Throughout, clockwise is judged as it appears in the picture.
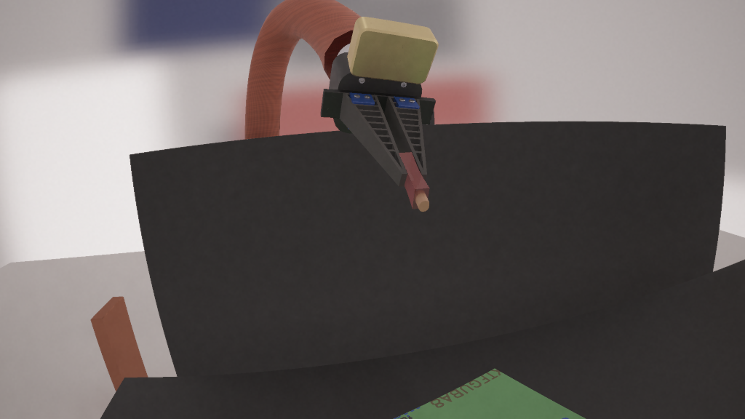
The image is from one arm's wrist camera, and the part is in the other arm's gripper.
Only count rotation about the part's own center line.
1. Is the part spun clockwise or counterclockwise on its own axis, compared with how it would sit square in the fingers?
Counterclockwise
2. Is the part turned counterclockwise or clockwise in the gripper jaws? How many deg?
Counterclockwise, 8 degrees
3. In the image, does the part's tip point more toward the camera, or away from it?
Toward
